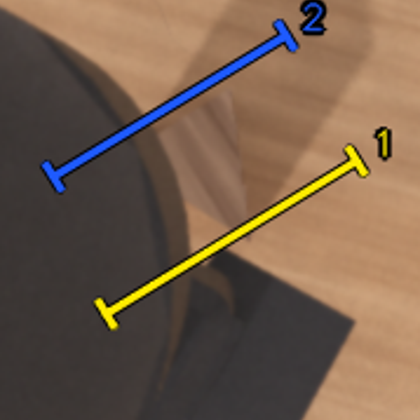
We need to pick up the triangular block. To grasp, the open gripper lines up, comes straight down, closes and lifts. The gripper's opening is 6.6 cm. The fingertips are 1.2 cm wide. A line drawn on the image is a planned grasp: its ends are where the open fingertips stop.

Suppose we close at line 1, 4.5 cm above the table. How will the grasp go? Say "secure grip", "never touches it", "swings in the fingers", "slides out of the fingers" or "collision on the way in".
never touches it
